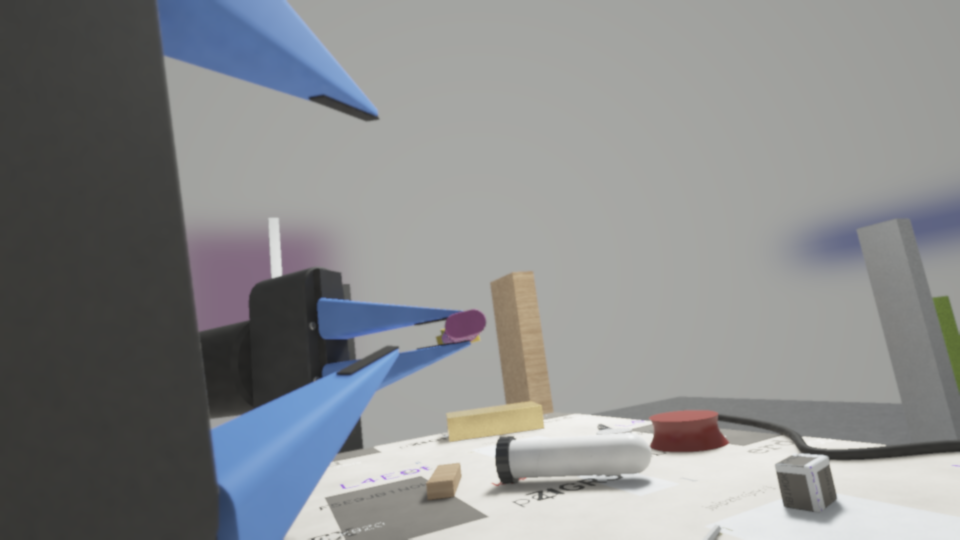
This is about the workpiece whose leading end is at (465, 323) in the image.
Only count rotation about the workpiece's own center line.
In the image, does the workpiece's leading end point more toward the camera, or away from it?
toward

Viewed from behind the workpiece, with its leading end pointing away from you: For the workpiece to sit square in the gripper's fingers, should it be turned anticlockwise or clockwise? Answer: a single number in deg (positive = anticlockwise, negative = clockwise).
8

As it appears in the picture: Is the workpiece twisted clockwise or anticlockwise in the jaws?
anticlockwise

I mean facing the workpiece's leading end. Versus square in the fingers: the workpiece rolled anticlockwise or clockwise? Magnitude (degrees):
anticlockwise, 8°
